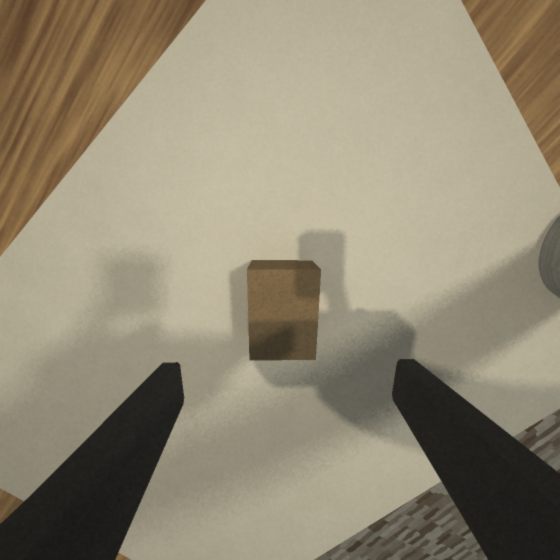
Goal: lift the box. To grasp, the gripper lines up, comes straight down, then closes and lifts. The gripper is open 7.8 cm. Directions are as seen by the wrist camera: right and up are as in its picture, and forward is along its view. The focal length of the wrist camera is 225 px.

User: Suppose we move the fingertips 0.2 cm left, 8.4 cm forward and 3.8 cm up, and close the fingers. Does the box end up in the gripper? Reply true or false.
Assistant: true

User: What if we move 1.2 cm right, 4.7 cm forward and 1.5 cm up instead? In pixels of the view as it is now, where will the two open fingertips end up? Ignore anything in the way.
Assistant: (238, 317) and (373, 316)

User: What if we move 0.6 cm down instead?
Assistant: (182, 397) and (394, 393)
